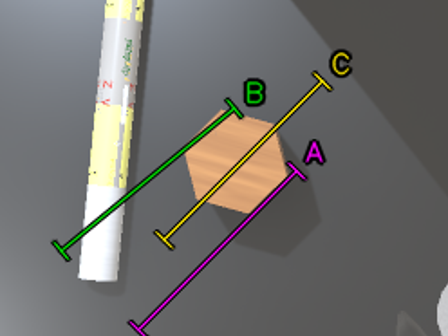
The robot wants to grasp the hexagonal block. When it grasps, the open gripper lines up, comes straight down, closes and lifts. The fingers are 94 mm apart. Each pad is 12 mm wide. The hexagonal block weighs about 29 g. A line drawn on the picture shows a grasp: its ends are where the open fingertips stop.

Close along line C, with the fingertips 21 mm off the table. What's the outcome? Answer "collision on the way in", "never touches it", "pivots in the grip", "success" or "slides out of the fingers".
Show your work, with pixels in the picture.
Open fingertips: (164, 239) and (322, 81)
Way in: clear.
The fingers overlap it by 19 mm from their tips.
Width at the pads: 42 mm
Once gripped, the pads press on it head-on.
Weight: about 29 g
Center of mass: (239, 163), 0 mm horizontally from the middle of where it's gripped
The pads can hold that.
Answer: success
